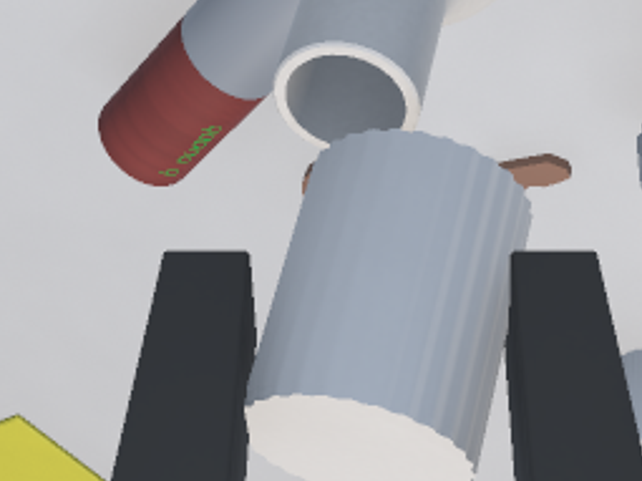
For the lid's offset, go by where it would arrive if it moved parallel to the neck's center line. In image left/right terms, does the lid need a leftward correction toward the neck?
Yes
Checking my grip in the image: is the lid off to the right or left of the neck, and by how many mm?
Right, 8.5 mm
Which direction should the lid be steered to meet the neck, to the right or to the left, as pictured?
It should be steered to the left.
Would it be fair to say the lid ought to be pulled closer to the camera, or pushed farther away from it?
pulled
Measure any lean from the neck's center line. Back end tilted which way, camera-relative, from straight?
Away from the camera.
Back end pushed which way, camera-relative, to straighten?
Toward the camera.
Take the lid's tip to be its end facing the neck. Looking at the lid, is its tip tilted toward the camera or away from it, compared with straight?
toward
